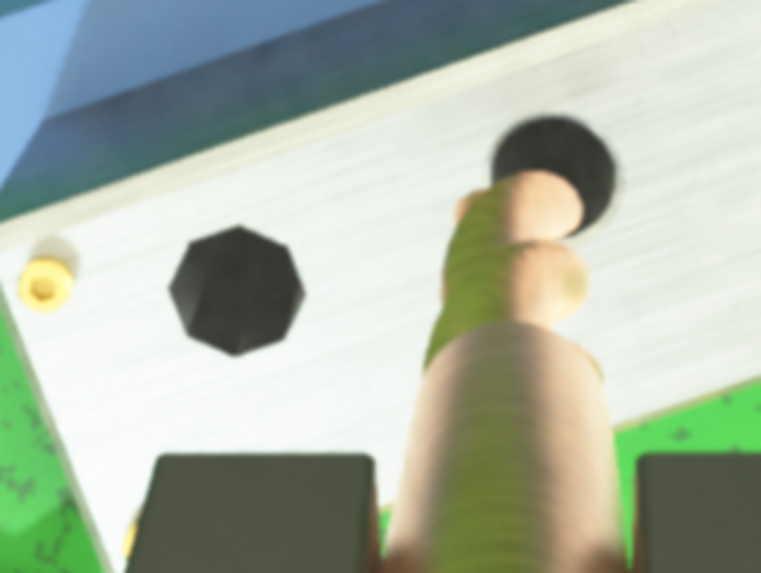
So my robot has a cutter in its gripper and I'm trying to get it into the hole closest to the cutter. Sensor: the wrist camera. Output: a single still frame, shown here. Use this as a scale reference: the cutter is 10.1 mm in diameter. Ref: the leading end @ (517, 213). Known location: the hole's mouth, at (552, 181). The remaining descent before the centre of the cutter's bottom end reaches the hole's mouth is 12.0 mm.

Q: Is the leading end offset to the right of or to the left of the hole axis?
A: left
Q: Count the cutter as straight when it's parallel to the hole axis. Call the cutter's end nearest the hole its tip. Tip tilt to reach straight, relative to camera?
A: 14° toward the camera.
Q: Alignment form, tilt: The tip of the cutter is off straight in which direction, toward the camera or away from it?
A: The tip is off straight by 14° away from the camera.
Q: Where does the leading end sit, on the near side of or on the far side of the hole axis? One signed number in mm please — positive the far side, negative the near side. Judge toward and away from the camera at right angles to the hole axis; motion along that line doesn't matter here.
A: -2.5
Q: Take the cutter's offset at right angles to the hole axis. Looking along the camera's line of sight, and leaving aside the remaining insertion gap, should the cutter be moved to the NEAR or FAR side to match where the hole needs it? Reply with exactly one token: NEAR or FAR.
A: FAR
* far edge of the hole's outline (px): (552, 243)
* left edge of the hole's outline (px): (488, 181)
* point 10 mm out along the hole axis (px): (553, 233)
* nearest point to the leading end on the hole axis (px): (554, 244)
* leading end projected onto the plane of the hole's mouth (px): (518, 152)
